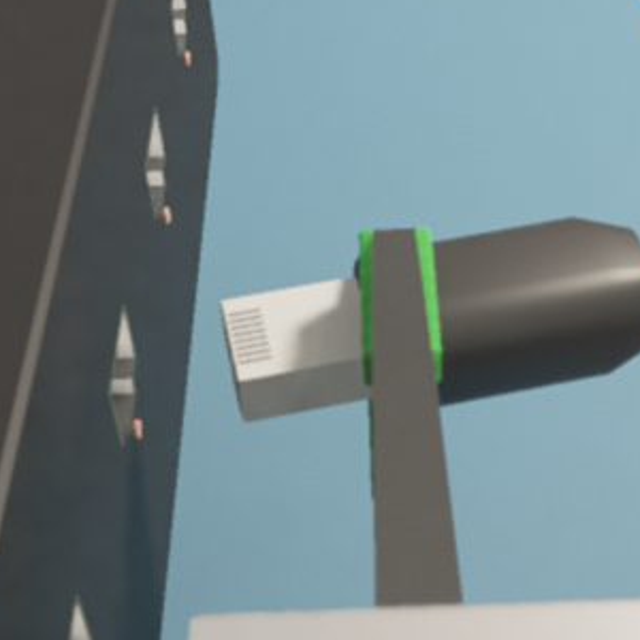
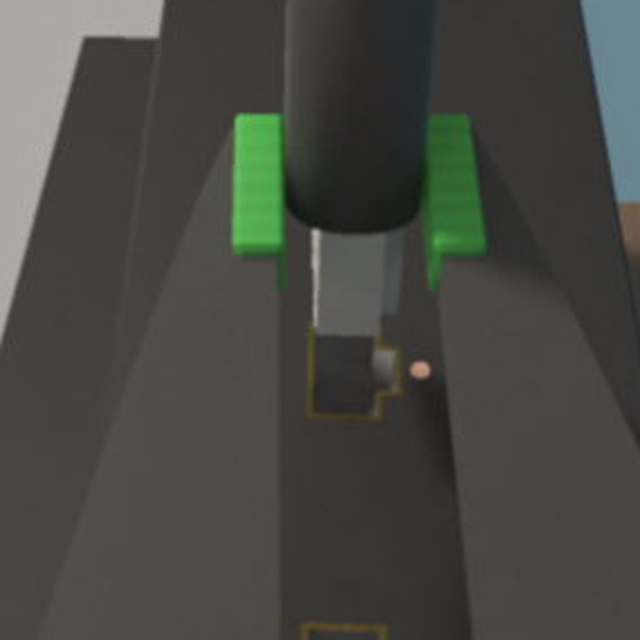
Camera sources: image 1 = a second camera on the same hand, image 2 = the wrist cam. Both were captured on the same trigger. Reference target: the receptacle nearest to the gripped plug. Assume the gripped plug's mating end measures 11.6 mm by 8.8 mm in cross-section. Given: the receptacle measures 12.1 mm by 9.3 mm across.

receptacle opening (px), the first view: [122, 374]
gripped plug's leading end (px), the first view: [231, 361]
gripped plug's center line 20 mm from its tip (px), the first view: [416, 327]
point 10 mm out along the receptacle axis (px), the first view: [217, 370]
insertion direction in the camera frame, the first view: [-1.00, 0.05, 0.05]
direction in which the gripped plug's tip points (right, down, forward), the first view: [-0.98, 0.18, -0.11]
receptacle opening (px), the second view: [344, 369]
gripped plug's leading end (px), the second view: [344, 300]
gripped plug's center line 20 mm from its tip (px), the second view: [353, 145]
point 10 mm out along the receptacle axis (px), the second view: [347, 314]
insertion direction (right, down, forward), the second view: [0.00, 0.71, 0.71]
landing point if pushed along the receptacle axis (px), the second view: [340, 364]
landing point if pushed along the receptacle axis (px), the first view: [122, 366]
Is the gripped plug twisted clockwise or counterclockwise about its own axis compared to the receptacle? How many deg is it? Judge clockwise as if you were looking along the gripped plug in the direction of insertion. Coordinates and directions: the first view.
2 degrees counterclockwise
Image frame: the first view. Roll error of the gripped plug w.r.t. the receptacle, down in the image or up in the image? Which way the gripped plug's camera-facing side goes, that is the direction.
down
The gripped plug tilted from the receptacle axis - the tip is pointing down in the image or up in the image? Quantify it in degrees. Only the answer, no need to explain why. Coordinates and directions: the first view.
8 degrees down
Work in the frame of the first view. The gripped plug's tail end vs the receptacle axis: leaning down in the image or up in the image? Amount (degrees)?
8 degrees up
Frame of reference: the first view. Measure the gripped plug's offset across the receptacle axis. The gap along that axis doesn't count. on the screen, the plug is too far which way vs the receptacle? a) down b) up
b
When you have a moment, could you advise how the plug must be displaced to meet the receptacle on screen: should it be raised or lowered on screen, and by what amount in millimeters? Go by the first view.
Lowered, 0.8 mm
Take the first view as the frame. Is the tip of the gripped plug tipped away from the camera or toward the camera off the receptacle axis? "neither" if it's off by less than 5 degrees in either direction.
toward
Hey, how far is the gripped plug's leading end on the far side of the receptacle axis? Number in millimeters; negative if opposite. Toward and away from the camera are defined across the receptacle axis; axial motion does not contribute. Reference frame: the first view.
+0.2
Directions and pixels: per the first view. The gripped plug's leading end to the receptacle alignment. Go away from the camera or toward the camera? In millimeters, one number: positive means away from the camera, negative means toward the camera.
-0.2
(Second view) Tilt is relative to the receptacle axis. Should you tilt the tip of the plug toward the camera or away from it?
away
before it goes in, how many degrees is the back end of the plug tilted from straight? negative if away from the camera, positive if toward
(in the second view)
-12°
